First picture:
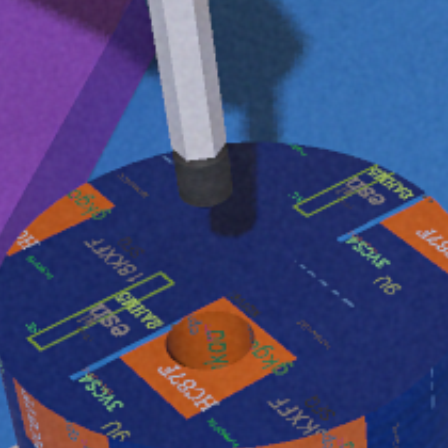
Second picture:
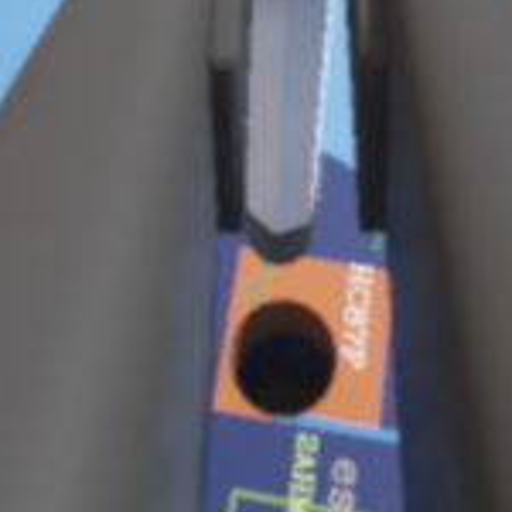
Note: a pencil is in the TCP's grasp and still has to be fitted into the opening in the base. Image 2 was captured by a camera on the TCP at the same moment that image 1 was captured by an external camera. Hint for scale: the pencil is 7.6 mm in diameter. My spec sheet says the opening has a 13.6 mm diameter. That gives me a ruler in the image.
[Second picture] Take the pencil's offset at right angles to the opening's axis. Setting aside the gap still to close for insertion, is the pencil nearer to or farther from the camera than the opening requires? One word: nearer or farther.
farther
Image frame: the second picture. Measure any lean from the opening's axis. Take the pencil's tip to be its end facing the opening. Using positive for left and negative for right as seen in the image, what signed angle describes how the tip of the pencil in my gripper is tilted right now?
2.3°
